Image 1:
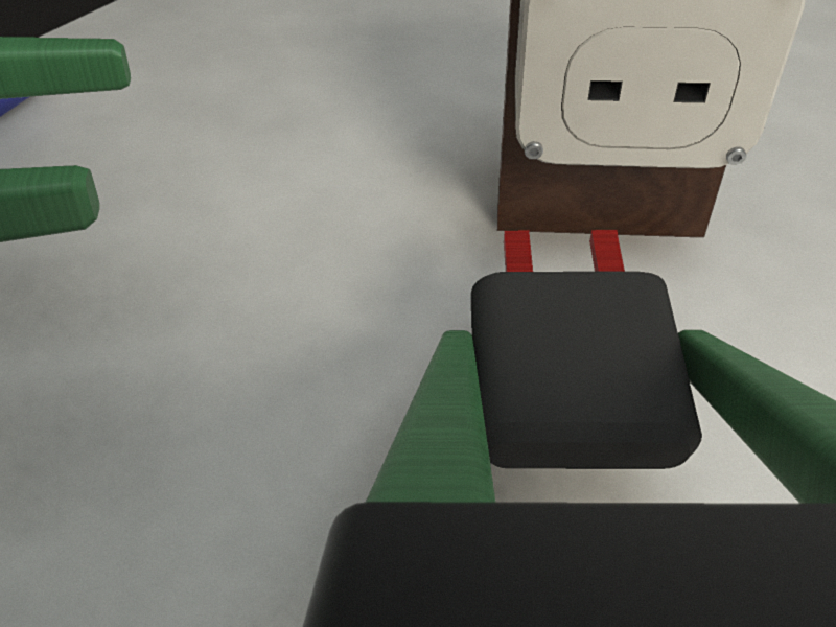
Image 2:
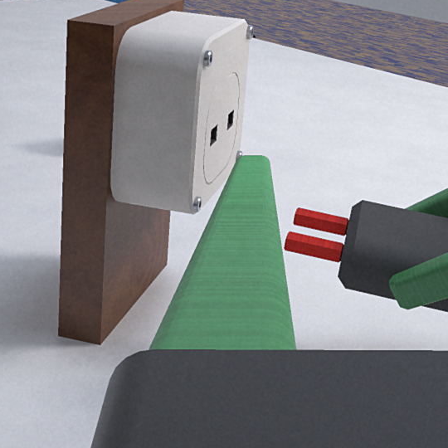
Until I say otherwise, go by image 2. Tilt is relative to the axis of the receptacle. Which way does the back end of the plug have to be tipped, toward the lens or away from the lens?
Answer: Toward the lens
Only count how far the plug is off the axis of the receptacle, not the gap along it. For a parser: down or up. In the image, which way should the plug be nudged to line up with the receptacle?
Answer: up
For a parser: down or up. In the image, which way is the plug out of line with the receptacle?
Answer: down
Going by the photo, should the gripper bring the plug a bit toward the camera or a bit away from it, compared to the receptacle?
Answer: A bit away from the camera, 13 mm.
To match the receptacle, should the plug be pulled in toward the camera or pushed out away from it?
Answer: Pushed out
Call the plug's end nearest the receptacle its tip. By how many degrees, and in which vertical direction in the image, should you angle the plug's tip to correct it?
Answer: 3° down
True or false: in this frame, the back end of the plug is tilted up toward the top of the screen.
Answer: False
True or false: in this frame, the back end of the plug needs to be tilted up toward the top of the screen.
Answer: True
